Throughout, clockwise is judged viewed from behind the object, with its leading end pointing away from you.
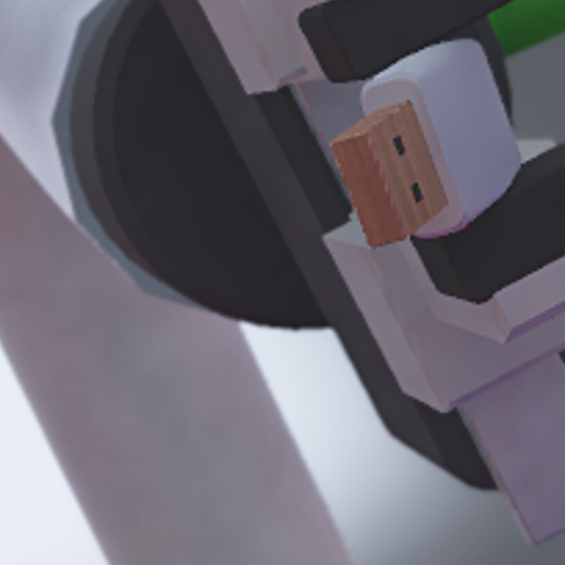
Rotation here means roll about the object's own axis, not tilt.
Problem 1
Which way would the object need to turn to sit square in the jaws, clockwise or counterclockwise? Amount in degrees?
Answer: 8 deg clockwise
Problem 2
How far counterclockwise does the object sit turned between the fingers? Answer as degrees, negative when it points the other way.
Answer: 8
